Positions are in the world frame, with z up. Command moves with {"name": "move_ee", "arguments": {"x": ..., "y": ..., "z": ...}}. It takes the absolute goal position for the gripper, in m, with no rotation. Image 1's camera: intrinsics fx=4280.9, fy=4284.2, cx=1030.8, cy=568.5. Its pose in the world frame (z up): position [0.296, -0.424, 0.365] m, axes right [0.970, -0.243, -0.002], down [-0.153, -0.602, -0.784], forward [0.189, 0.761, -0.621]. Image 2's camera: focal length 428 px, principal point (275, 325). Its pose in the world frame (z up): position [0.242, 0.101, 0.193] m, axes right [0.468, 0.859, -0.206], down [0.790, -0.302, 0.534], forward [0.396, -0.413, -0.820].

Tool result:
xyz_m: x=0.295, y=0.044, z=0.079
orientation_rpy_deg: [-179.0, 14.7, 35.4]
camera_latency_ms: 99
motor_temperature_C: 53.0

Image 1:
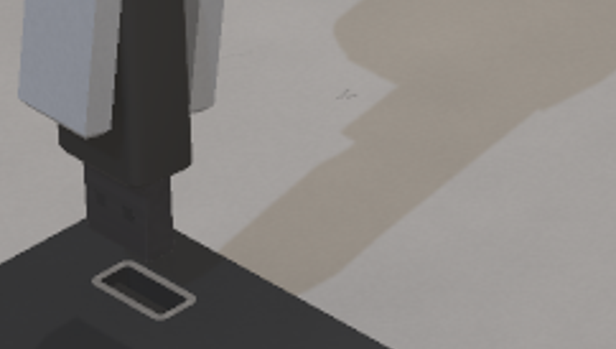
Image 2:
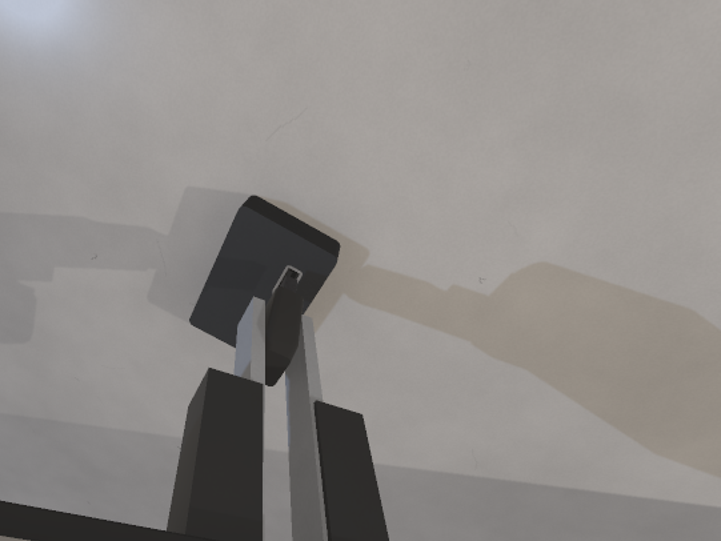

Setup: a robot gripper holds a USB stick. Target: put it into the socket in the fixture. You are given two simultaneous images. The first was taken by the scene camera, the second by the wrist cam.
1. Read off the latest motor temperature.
53.0 C

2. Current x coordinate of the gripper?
0.295 m
